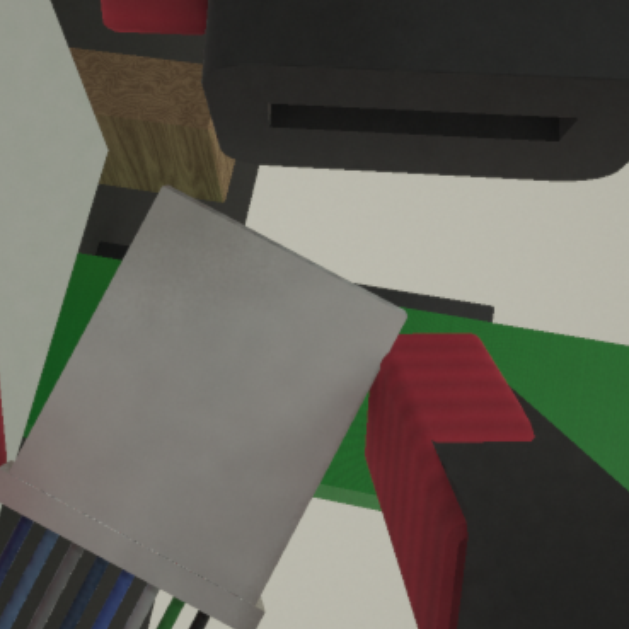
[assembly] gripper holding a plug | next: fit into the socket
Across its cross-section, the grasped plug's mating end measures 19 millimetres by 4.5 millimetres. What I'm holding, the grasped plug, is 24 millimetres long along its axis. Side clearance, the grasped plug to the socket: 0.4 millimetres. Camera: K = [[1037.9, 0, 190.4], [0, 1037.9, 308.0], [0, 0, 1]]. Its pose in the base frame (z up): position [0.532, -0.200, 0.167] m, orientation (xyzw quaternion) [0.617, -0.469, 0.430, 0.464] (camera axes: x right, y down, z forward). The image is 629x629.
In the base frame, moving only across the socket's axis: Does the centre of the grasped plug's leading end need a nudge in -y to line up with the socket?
no
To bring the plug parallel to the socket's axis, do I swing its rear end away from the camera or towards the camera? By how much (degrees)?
towards, 1°
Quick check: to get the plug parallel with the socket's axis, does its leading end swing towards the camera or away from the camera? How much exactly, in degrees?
away, 1°
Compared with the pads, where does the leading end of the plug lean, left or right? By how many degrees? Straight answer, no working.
right, 29°
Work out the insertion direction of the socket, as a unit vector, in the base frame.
[0.99, 0.00, -0.11]
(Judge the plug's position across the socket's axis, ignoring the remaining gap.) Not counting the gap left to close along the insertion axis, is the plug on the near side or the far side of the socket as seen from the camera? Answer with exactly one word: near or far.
far
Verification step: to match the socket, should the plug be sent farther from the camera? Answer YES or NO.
NO
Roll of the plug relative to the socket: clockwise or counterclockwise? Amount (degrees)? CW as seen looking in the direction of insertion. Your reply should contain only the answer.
clockwise, 7°
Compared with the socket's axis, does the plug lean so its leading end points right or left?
right
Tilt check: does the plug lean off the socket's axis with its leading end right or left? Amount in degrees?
right, 24°
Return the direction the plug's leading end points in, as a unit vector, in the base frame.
[0.95, 0.00, 0.30]
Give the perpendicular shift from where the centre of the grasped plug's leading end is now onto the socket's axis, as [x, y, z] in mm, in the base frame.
[0.9, 3.3, 8.5]
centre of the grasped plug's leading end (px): (284, 250)
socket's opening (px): (415, 122)
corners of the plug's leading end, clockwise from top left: (164, 182), (409, 312), (396, 314), (166, 192)
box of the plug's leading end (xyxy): [164, 182, 409, 314]
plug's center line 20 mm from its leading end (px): (150, 501)
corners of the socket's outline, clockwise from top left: (267, 103), (578, 118), (558, 141), (269, 127)
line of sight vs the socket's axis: 73°
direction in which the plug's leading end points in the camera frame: [0.47, -0.88, 0.03]
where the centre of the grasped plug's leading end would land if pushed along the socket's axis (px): (292, 133)
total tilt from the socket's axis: 24°
